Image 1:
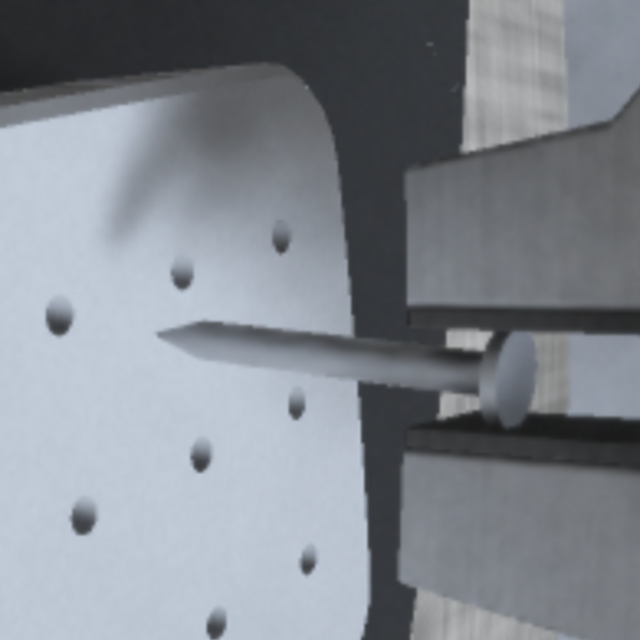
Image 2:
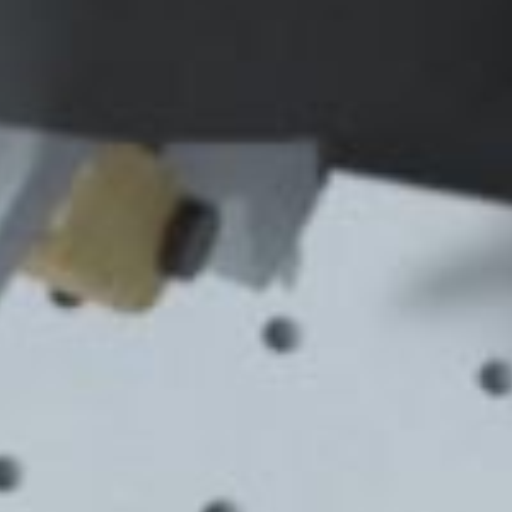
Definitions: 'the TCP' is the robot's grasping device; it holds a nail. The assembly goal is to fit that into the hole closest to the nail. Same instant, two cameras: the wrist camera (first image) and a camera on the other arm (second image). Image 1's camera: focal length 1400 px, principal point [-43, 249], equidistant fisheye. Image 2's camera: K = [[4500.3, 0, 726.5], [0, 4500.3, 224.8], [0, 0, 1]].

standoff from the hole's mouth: 7.4 mm
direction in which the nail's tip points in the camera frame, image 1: [-0.67, -0.06, 0.74]
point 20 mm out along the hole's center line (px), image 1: [311, 324]
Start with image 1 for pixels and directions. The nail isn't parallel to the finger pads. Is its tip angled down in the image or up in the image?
up
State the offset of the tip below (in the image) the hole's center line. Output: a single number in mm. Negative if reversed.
+1.0
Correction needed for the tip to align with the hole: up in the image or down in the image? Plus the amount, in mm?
up, 1.0 mm
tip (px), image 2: [288, 290]
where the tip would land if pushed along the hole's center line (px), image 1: [72, 330]
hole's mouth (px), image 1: [59, 315]
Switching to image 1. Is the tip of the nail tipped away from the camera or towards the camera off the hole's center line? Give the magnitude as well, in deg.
away, 2°
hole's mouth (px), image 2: [283, 334]
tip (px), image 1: [157, 334]
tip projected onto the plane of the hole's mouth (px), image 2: [293, 353]
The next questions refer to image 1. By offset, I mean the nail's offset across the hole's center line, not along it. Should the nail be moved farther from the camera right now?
No
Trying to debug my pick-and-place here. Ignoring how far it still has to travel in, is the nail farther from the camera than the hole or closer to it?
Farther
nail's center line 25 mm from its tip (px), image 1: [500, 376]
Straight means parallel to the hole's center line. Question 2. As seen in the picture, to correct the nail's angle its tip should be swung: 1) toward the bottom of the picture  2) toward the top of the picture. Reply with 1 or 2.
1
